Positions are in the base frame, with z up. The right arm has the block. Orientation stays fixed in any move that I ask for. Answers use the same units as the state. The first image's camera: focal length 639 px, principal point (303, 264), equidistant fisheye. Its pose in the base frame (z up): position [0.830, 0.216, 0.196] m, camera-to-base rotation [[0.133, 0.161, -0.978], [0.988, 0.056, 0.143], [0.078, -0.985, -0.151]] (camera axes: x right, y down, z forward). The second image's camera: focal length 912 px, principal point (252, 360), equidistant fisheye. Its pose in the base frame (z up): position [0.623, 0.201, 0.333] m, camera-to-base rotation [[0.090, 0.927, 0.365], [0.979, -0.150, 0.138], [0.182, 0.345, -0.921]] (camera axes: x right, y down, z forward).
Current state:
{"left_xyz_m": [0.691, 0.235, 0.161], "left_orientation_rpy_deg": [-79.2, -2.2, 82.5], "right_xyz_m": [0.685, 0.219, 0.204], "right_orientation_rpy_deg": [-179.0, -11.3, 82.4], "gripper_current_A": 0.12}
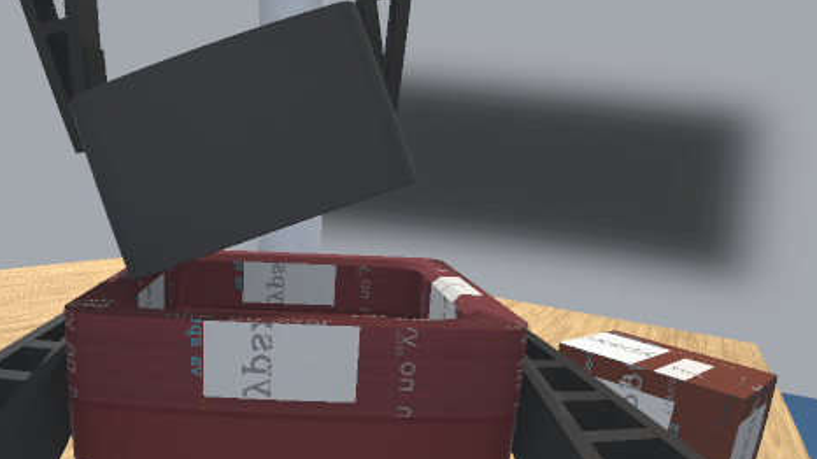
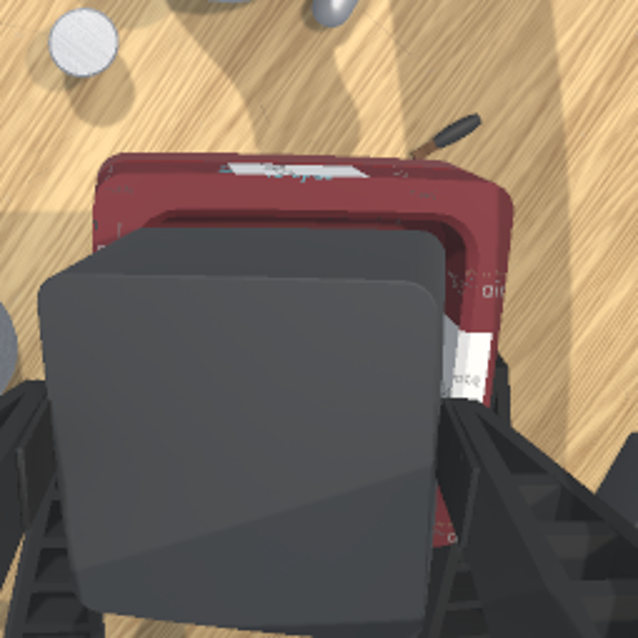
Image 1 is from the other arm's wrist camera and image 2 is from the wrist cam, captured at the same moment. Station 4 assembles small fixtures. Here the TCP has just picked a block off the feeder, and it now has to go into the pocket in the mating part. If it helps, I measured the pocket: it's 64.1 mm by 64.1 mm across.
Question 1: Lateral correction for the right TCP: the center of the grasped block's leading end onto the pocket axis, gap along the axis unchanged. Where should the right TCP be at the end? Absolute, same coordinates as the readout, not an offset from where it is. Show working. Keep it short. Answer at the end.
Now at [0.685, 0.219, 0.204]
Move by [0.005, 0.006, 0.000]
x: 0.685 + 0.005 = 0.690
y: 0.219 + 0.006 = 0.225
z: 0.204 + 0.000 = 0.204
=> [0.690, 0.225, 0.204]
